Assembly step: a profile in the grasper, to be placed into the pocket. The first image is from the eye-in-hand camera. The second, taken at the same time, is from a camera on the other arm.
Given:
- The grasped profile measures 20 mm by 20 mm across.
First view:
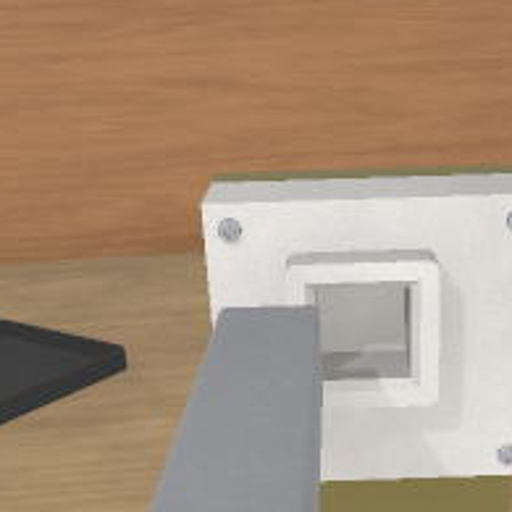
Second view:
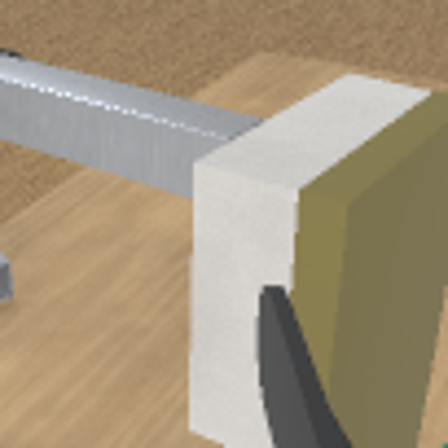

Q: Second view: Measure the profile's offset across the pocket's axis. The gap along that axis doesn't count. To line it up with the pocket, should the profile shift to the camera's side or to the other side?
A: the camera's side

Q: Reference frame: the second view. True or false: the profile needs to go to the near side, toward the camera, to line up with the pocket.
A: True

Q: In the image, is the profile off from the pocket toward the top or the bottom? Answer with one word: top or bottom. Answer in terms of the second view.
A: top

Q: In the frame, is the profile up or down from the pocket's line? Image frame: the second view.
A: It's up from the line in the frame.

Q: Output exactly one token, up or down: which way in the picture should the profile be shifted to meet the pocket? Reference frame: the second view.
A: down
